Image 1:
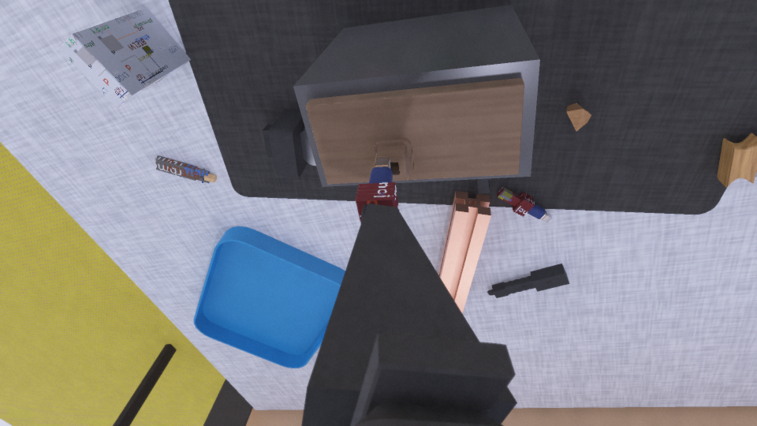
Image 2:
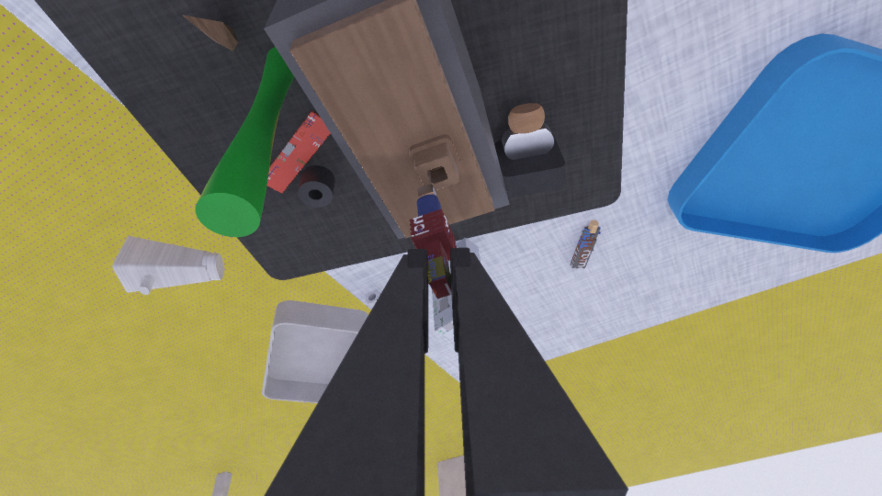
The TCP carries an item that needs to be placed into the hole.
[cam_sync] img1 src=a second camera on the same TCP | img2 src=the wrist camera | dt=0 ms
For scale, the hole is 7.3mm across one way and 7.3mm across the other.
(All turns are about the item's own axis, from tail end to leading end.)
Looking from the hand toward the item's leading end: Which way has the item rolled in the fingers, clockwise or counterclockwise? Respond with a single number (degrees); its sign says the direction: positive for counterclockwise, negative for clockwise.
18
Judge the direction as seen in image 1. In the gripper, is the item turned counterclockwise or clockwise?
Counterclockwise
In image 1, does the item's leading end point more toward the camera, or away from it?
Away
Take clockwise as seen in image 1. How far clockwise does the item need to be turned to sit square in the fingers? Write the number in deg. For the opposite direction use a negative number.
18
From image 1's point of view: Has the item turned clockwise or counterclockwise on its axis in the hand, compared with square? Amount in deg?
Counterclockwise, 18 degrees
